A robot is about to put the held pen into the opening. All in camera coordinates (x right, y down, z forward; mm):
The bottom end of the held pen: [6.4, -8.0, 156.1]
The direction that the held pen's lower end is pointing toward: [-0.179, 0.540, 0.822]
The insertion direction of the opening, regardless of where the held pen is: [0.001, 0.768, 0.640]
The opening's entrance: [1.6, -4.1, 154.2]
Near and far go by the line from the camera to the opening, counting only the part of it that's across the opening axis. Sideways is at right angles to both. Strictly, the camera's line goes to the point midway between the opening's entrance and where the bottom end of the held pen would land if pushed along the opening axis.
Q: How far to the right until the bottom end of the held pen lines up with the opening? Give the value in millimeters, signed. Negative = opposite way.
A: -4.6
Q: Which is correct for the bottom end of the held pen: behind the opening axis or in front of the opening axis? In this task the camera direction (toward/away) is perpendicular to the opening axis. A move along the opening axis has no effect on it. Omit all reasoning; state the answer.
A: behind
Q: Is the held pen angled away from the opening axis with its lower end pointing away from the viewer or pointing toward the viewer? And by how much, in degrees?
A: away, 17 deg
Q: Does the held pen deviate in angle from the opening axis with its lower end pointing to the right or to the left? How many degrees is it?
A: left, 11 deg
